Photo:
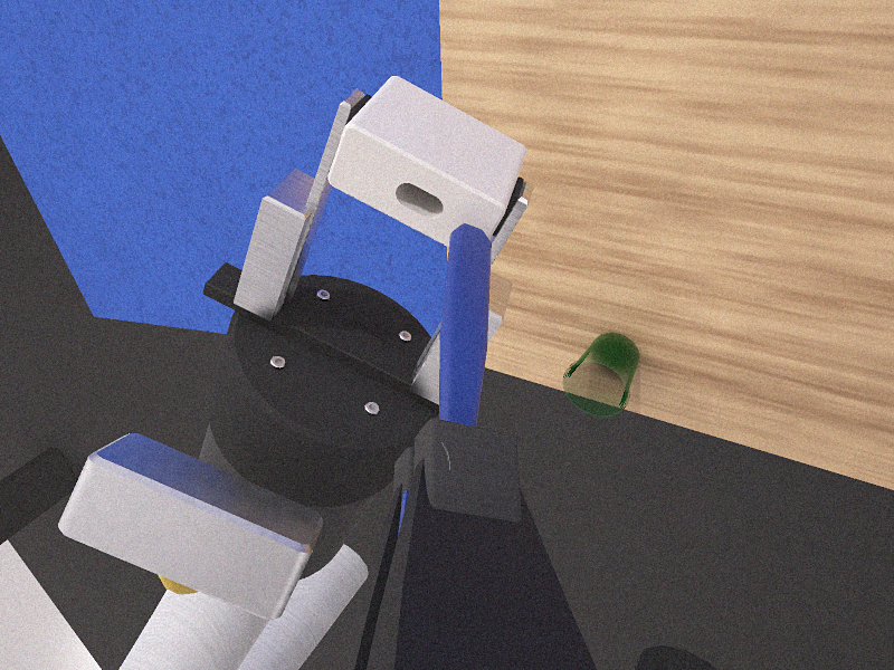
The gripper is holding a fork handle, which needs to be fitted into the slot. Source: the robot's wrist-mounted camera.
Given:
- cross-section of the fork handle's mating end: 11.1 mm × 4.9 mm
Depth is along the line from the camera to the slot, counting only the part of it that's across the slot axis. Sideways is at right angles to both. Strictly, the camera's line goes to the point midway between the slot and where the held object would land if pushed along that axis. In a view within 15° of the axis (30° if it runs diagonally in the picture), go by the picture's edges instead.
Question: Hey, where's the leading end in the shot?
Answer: (471, 230)

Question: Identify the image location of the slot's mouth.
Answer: (419, 201)

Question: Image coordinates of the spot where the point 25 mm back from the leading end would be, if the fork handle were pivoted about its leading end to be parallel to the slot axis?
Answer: (448, 285)

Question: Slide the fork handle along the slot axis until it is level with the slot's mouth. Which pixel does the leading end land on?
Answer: (472, 228)

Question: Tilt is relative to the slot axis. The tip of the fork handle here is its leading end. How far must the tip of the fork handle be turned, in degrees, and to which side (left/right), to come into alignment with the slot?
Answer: 13 degrees, right

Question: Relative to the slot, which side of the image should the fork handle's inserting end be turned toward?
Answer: Right

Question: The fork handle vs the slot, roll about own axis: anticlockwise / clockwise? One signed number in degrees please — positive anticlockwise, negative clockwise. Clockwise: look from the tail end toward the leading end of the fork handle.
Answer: 0

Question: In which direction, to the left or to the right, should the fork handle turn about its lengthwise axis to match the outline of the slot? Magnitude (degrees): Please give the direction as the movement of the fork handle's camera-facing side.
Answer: 0°

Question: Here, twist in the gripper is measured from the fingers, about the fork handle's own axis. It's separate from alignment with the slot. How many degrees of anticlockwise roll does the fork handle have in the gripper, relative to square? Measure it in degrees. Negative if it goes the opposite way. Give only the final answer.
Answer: 0

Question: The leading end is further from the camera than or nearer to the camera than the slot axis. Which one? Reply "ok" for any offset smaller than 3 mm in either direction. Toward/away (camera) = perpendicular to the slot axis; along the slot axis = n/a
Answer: ok

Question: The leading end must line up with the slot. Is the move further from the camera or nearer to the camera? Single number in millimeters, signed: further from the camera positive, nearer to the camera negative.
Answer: 0.0

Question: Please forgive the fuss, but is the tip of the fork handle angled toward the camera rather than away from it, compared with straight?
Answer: Yes

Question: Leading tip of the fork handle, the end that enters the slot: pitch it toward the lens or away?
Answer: Away
